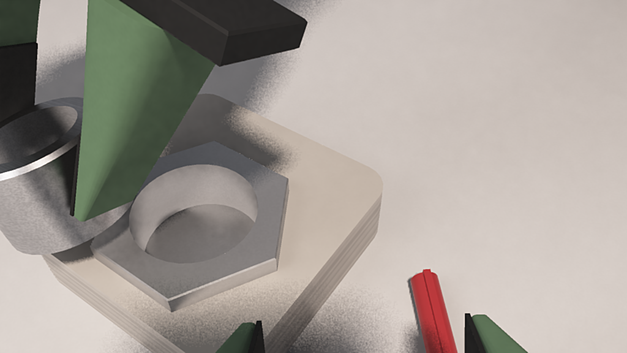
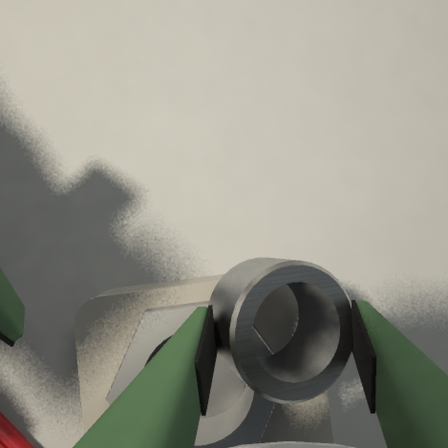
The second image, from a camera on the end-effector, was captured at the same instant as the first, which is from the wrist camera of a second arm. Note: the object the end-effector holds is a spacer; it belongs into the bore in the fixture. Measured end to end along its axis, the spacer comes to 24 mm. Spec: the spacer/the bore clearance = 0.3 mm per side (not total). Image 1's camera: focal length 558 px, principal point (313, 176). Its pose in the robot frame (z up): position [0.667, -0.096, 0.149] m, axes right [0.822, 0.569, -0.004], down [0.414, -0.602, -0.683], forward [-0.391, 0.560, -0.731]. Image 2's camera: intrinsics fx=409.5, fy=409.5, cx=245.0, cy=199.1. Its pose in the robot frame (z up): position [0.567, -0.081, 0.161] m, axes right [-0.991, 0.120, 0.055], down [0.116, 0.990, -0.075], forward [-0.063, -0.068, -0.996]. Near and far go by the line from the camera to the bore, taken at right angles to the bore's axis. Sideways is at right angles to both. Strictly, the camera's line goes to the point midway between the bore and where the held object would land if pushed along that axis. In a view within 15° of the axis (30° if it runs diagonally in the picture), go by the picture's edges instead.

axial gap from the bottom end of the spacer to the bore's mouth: 6.4 mm
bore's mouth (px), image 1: (194, 210)
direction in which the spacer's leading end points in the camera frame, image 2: [-0.33, 0.10, 0.94]
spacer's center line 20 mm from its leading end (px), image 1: (36, 146)
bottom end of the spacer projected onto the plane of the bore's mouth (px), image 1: (82, 221)
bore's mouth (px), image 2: (197, 386)
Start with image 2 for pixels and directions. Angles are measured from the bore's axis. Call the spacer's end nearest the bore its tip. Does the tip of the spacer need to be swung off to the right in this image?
Yes.
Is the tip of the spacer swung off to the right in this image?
No.
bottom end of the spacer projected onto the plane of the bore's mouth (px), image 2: (260, 311)
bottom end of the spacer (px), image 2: (262, 315)
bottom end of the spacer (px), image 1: (75, 206)
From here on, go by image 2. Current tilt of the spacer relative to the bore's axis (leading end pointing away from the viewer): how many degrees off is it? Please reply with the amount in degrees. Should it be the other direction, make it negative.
1
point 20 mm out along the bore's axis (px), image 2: (193, 414)
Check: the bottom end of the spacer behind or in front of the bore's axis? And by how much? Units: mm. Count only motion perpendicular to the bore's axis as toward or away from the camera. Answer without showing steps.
in front, 22.0 mm
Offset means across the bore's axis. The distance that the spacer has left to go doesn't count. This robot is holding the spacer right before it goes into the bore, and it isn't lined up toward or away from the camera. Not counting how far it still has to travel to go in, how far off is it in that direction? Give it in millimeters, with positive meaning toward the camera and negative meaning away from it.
+22.0 mm
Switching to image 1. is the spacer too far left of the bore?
yes
